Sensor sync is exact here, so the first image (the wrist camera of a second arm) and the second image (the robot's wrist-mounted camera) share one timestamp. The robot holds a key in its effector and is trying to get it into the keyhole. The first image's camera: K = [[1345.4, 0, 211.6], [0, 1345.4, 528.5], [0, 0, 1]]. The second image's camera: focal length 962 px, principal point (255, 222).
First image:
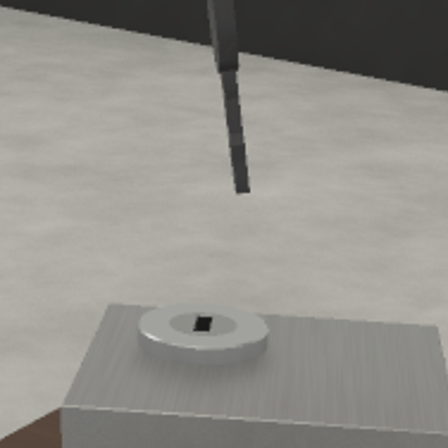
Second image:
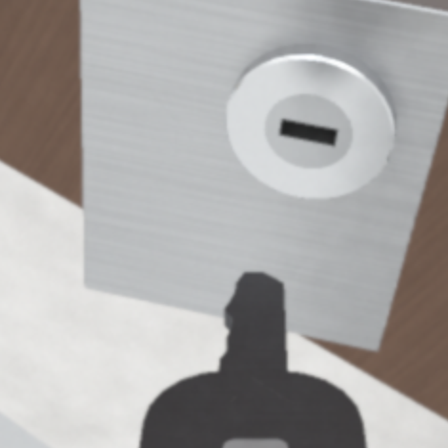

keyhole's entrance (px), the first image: (203, 324)
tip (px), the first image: (242, 193)
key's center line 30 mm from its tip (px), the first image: (223, 38)
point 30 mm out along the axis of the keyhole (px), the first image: (209, 186)
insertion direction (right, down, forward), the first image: [-0.04, 0.88, 0.47]
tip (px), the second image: (253, 279)
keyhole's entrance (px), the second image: (308, 132)
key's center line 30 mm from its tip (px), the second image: (253, 415)
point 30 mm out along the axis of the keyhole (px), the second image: (278, 249)
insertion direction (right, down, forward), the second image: [0.19, -0.63, 0.76]
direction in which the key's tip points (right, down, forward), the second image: [0.00, -0.50, 0.87]
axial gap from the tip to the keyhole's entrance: 29.7 mm
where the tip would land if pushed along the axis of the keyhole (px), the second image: (286, 163)
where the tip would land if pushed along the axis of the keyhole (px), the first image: (235, 330)

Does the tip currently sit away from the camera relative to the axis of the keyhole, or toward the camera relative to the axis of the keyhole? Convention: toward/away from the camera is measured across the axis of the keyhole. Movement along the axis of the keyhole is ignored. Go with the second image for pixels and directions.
away

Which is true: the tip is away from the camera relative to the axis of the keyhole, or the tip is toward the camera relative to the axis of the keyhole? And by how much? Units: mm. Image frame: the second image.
away, 7.4 mm

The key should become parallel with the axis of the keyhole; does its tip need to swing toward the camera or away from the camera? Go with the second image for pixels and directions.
toward

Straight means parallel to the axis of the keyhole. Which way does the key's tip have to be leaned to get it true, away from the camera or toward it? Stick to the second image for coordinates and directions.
Toward

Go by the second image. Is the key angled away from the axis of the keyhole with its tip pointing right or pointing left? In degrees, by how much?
left, 9°

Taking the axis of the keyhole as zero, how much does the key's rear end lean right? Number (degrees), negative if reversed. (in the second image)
+9

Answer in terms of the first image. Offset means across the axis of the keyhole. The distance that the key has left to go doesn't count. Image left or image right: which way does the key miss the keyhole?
Image right

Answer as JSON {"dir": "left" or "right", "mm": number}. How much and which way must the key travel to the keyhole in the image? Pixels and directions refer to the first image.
{"dir": "left", "mm": 7.0}

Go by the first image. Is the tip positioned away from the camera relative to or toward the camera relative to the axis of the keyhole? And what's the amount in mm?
toward, 3.3 mm

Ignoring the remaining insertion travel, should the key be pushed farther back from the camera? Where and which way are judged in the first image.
Yes.
